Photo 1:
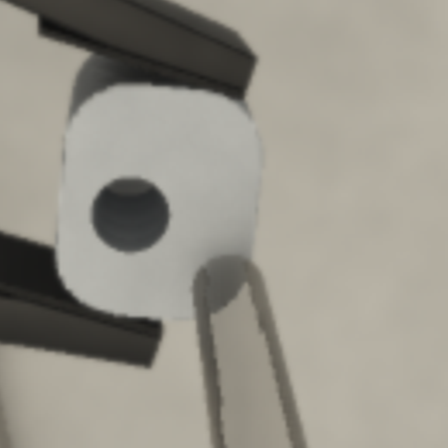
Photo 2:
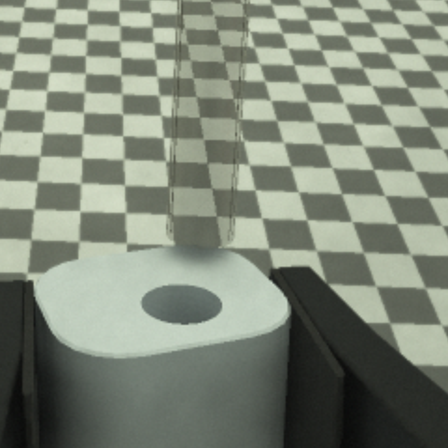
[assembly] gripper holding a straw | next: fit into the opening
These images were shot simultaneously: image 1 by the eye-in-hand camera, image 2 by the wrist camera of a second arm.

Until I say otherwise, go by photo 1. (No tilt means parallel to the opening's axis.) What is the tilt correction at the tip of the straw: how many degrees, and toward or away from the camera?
2° away from the camera

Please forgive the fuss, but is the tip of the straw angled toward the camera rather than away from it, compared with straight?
Yes

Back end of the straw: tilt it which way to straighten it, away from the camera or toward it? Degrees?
Toward the camera, 2°

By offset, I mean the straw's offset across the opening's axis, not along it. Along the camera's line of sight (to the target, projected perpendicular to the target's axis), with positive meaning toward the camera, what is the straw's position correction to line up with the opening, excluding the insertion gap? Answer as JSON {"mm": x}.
{"mm": 10.4}

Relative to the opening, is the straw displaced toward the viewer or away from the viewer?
Away from the viewer

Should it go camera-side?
Yes.

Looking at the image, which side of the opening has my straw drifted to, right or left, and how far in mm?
Right, 10.8 mm

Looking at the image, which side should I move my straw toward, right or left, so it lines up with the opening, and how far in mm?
Left, 10.8 mm
